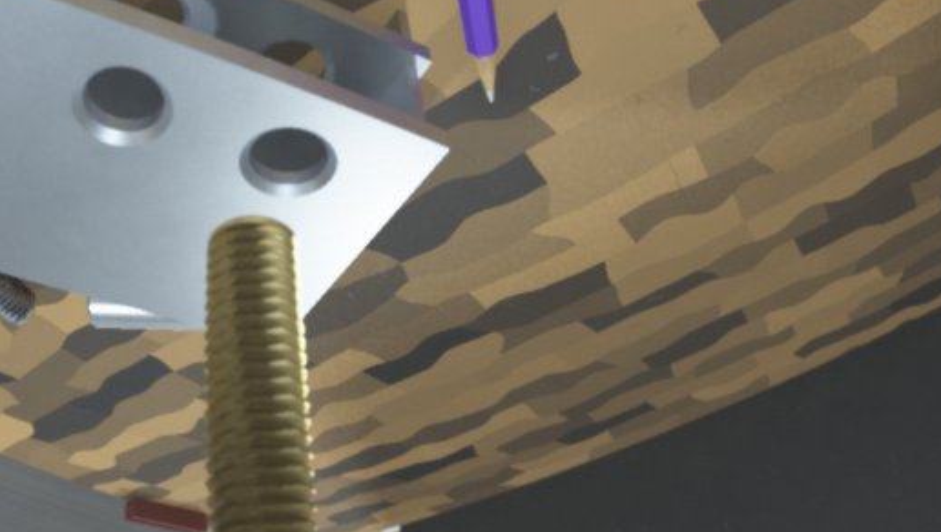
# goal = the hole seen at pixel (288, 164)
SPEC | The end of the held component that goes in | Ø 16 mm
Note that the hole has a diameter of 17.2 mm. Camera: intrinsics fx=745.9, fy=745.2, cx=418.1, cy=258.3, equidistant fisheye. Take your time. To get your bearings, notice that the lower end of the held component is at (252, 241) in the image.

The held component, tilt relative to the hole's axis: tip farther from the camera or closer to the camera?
Closer
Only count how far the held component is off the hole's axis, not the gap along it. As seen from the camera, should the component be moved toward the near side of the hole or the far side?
far
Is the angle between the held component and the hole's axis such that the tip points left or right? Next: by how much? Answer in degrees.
2 deg left
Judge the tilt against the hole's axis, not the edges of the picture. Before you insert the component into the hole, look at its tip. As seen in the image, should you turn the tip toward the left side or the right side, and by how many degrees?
The right side, 2 degrees
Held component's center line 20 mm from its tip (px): (254, 344)
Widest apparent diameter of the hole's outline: 80 px
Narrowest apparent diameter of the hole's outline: 57 px
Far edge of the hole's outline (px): (286, 191)
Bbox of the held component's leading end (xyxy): [210, 215, 294, 264]
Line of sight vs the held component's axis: 54 deg
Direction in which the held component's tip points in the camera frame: [-0.13, -0.82, 0.55]
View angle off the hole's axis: 44 deg
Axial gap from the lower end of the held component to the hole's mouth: 31.7 mm
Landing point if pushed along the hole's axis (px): (259, 118)
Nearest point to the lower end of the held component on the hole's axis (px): (287, 284)
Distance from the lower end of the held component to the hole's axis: 14.0 mm
